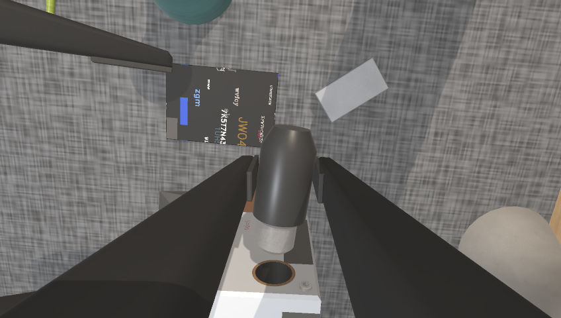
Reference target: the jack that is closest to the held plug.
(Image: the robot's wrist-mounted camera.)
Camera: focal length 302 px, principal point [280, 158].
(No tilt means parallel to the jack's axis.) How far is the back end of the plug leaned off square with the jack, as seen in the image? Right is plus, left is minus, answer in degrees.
6°

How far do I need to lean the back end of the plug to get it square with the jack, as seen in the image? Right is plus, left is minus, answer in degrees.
-6°

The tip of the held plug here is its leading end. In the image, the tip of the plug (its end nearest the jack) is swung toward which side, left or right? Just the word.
left

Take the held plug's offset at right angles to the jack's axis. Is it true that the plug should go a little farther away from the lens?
Yes

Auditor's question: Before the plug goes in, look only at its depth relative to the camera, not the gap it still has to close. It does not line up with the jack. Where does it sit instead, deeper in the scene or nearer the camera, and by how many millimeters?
Nearer the camera, 3.5 mm

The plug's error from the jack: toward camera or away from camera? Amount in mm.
Toward camera, 3.5 mm.
